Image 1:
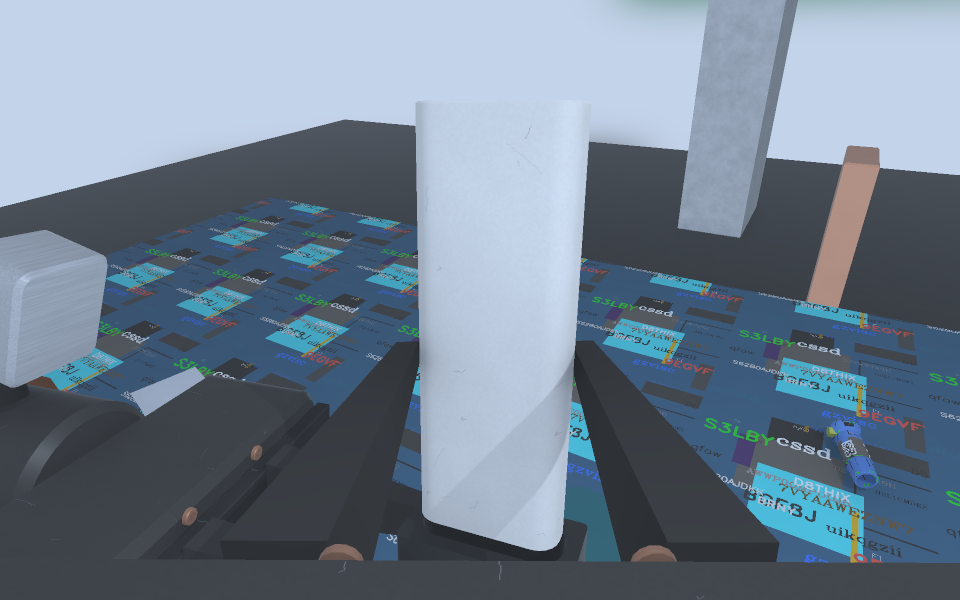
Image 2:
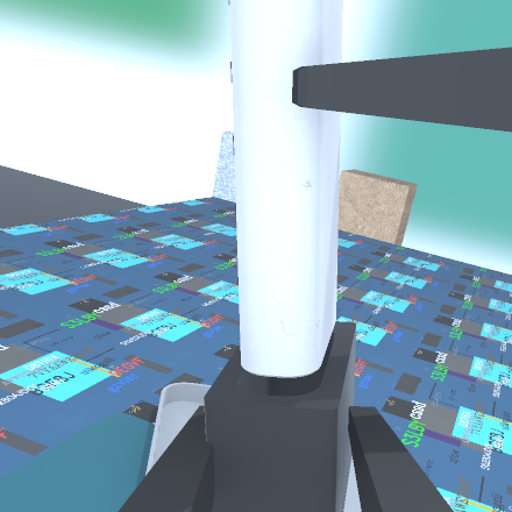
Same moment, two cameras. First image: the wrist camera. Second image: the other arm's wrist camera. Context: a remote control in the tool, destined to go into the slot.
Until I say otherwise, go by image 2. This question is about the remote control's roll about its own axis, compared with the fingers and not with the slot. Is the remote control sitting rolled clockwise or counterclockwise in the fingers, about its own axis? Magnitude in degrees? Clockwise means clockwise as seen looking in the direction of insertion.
20 degrees clockwise
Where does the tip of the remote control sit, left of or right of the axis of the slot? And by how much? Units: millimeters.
1 mm right
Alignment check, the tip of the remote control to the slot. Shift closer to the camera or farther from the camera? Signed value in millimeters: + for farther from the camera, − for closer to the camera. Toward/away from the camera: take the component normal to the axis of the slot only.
1
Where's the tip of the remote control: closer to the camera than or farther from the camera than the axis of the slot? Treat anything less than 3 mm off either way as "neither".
neither
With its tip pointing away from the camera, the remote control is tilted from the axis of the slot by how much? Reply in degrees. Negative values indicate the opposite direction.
0
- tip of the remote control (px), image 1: (490, 519)
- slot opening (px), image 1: (493, 529)
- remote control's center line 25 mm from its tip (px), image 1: (492, 442)
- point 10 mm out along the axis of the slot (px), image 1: (493, 500)
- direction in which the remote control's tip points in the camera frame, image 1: [-0.01, 0.96, 0.28]
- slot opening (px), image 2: (290, 355)
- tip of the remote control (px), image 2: (292, 341)
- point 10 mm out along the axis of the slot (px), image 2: (290, 311)
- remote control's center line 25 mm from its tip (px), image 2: (292, 224)
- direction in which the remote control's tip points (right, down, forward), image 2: [0.01, 0.94, 0.35]
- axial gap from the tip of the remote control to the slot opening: 4 mm
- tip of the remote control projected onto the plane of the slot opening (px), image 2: (292, 356)
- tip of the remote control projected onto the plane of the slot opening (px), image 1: (490, 530)
